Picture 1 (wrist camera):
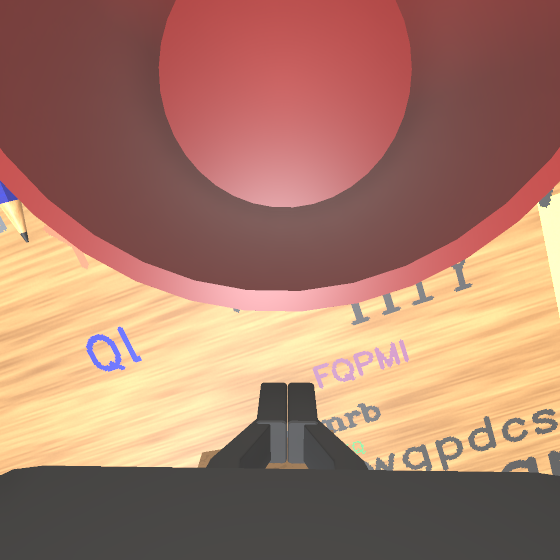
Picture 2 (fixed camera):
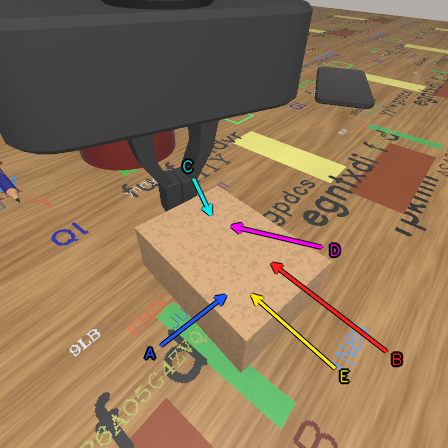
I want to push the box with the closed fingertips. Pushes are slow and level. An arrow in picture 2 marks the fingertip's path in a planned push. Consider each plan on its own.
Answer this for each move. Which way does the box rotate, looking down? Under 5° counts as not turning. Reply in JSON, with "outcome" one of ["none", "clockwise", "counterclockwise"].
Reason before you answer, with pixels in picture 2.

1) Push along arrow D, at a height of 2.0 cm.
Center of mass: (227, 263)
Path: (320, 247) to (232, 226)
Looking along the push, its line passes 2.5 cm right of the center of mass.
Pushing on the right turns it counterclockwise.
Answer: {"outcome": "counterclockwise"}

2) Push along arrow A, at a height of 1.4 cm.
Center of mass: (227, 263)
Path: (161, 344) to (224, 296)
Looking along the push, its line passes 1.3 cm right of the center of mass.
Pushing on the right turns it counterclockwise.
Answer: {"outcome": "counterclockwise"}
